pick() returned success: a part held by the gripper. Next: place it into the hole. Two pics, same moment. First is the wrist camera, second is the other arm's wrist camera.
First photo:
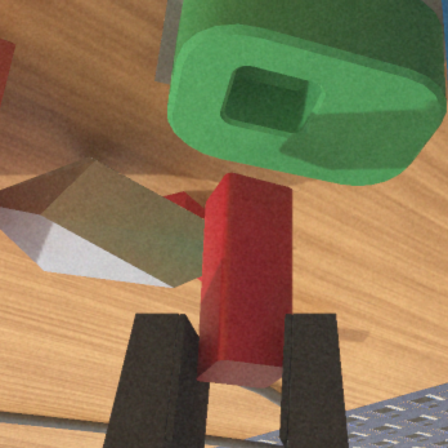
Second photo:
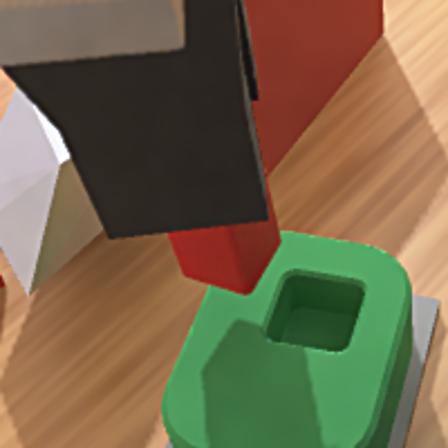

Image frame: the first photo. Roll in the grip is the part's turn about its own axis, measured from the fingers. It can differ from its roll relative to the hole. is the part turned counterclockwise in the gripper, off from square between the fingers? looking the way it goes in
no
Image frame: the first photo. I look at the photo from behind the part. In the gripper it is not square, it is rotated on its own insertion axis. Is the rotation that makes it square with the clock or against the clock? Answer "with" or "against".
against
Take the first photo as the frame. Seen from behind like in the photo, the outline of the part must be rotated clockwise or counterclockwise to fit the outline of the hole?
counterclockwise
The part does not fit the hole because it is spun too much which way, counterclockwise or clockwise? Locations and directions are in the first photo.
clockwise
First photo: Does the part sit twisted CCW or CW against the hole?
It sits twisted 9° CW.
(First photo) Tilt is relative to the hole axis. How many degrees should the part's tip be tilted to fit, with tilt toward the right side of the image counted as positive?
2°
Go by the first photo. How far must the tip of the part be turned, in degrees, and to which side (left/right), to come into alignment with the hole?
2 degrees, right
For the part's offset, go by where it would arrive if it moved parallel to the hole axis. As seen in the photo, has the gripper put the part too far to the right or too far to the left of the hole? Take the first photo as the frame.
It has put it too far to the left.
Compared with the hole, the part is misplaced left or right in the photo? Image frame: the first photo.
Left
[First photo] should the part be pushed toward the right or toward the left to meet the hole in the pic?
toward the right
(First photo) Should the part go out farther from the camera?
No
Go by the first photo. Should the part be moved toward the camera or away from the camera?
toward the camera
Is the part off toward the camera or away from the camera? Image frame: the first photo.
away from the camera
